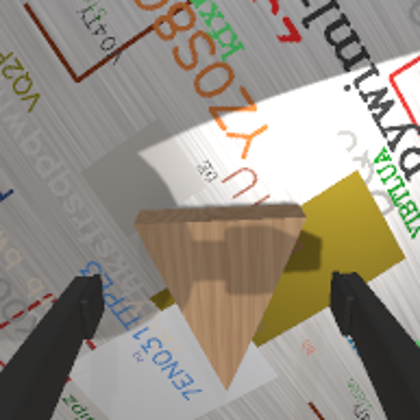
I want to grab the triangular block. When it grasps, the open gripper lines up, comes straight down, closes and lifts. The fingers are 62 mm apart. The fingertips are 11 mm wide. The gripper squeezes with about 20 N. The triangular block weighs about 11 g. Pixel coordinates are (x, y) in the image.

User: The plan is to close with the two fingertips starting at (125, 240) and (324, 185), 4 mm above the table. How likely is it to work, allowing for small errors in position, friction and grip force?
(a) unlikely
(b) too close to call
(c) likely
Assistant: b
